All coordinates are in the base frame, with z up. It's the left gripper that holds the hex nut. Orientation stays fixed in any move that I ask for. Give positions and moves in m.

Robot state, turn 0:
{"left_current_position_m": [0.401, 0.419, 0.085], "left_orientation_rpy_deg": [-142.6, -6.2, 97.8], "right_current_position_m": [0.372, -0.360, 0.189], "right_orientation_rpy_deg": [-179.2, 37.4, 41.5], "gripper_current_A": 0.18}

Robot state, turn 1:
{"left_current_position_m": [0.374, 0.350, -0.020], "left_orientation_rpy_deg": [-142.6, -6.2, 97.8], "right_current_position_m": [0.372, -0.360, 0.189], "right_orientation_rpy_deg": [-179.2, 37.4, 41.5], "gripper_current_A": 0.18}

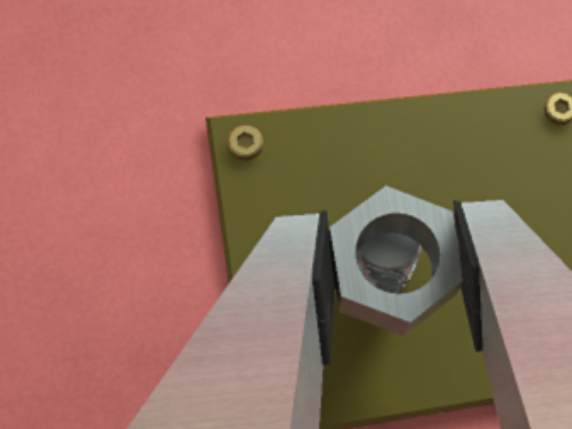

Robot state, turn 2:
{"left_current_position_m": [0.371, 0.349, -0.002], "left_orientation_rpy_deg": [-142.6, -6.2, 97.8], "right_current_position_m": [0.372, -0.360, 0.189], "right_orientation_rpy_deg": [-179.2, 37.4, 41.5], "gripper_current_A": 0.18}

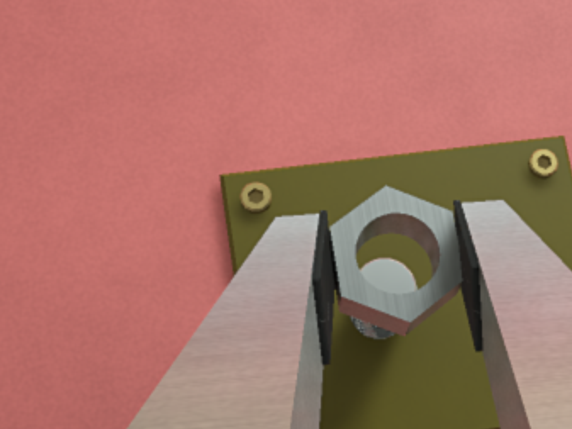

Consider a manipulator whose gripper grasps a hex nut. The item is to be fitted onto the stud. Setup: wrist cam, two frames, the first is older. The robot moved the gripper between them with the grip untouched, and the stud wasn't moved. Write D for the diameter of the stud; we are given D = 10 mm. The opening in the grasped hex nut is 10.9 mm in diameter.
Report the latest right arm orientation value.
[-179.2, 37.4, 41.5]
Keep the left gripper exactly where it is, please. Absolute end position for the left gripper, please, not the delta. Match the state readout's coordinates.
[0.371, 0.349, -0.002]
